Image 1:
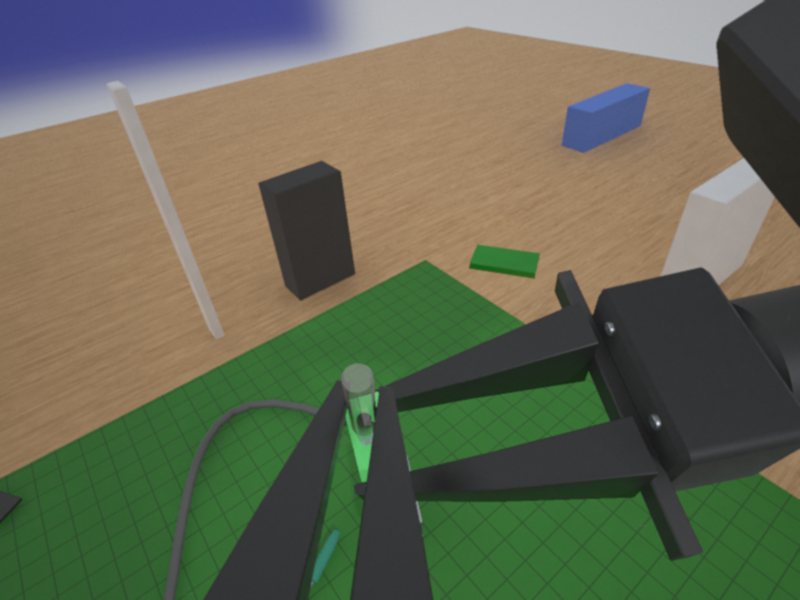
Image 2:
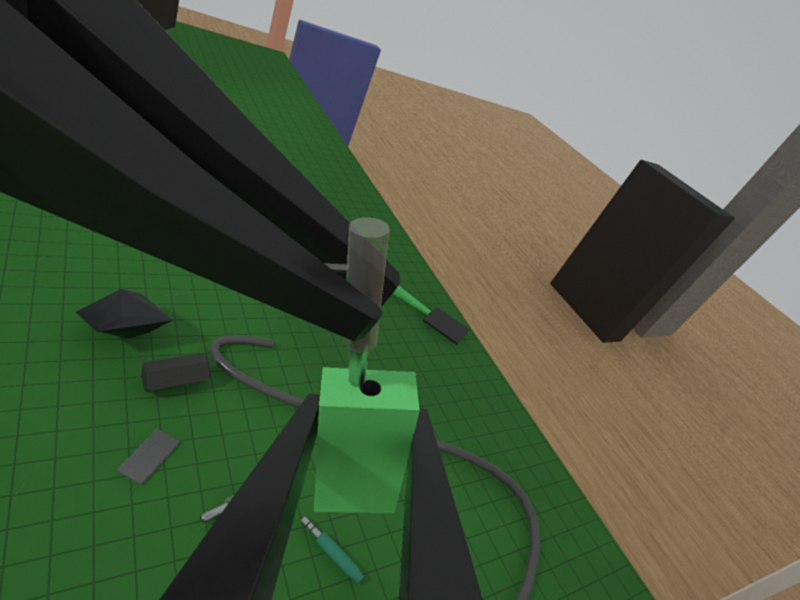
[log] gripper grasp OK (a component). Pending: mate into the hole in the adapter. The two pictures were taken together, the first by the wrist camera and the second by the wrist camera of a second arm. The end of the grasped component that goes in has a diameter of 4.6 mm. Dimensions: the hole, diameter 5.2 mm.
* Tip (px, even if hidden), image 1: x=367, y=439
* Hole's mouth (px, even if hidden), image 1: x=368, y=428
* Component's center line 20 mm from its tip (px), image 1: x=363, y=416
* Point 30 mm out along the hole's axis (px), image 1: x=362, y=388
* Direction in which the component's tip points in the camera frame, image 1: [0.00, 0.58, 0.81]
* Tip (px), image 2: x=356, y=381
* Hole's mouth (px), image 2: x=370, y=387
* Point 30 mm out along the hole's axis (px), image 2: x=383, y=295
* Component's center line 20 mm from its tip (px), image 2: x=361, y=323
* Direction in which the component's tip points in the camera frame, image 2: [-0.11, 0.79, 0.61]
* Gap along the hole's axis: 0.4 mm
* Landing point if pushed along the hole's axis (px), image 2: x=356, y=382
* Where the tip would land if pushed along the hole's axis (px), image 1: x=367, y=440

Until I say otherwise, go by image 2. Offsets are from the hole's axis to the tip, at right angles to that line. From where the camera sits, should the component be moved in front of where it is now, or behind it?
in front

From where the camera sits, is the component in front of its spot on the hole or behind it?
behind

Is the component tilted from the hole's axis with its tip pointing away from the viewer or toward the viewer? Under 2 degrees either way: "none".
none

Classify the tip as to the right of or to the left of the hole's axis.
Left

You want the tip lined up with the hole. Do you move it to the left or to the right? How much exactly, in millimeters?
3.8 mm right
